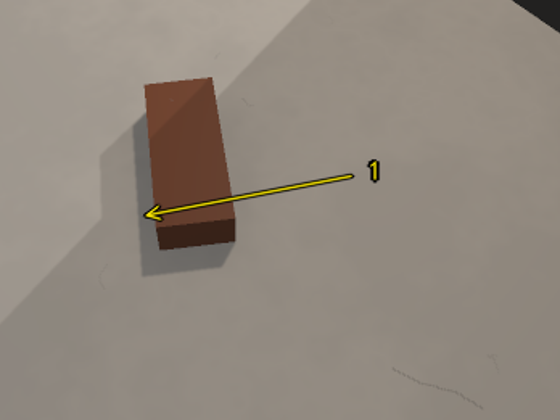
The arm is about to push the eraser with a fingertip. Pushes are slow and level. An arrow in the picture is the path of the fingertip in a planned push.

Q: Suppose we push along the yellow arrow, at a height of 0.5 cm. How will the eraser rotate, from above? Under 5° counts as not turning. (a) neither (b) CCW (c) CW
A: c
